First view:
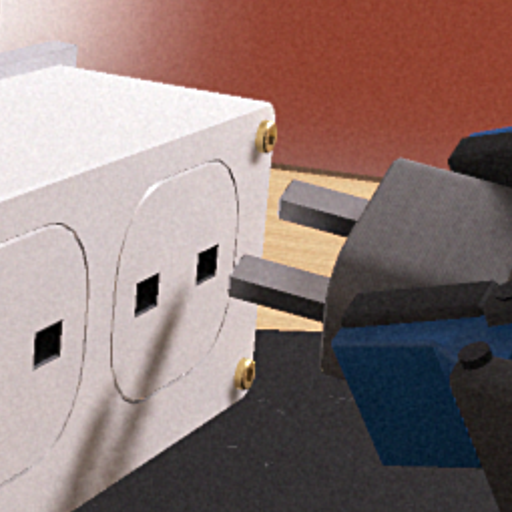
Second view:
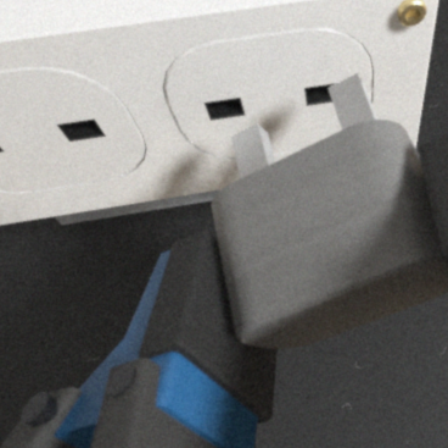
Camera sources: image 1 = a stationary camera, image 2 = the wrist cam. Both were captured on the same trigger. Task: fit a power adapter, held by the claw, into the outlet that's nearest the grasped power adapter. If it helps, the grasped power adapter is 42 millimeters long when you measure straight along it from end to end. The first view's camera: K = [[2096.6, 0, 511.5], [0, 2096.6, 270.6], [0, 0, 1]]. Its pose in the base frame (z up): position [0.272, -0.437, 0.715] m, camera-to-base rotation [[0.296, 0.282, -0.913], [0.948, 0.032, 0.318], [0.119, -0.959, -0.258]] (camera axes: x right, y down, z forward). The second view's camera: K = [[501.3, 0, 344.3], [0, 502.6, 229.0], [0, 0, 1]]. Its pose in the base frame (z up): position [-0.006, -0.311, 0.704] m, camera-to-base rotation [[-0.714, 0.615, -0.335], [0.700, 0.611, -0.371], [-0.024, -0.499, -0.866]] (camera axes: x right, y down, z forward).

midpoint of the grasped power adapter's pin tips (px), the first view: (259, 235)
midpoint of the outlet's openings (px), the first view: (178, 279)
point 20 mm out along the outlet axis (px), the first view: (293, 303)
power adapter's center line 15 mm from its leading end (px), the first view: (348, 260)
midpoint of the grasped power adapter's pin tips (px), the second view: (296, 109)
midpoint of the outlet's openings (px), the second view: (274, 101)
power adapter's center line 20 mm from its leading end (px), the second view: (321, 195)
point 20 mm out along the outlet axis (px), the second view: (284, 173)
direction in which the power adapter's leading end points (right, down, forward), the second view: [-0.27, -0.88, 0.39]
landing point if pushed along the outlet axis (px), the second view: (289, 69)
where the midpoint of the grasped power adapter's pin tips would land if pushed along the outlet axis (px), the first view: (194, 222)
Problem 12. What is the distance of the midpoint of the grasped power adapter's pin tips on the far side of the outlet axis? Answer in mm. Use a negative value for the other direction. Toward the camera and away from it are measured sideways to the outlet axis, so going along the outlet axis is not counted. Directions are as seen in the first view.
1.7
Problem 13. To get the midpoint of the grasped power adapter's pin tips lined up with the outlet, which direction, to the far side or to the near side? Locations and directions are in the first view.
near side
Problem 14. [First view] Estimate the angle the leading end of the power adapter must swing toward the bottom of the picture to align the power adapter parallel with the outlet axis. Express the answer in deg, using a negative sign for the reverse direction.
4
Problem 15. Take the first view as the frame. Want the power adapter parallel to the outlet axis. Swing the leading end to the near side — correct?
no
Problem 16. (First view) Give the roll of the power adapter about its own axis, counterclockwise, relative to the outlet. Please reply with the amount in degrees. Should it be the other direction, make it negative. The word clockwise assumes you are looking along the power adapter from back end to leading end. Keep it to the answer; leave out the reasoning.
22
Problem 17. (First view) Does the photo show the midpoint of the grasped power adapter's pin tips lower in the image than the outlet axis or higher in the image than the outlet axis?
higher
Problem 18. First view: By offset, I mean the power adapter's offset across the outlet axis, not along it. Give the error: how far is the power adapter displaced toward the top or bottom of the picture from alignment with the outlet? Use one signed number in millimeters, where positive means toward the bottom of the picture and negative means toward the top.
-9.5 mm
